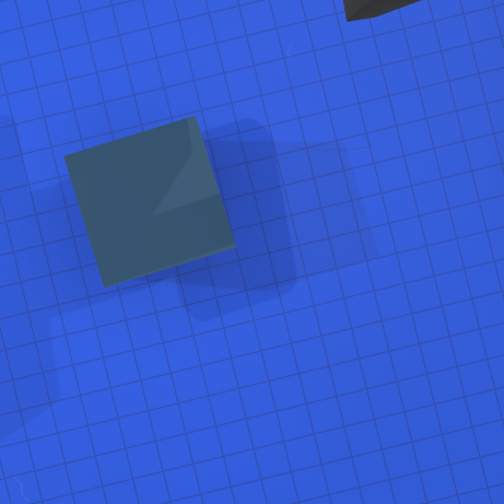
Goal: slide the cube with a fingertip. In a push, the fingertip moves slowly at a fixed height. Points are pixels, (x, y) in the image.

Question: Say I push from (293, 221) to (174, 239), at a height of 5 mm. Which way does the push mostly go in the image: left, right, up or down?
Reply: left

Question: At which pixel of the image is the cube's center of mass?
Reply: (147, 205)

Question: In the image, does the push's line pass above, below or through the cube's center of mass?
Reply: Below it

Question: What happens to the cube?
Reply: It slides, and turns clockwise by about 15° (seen from above).
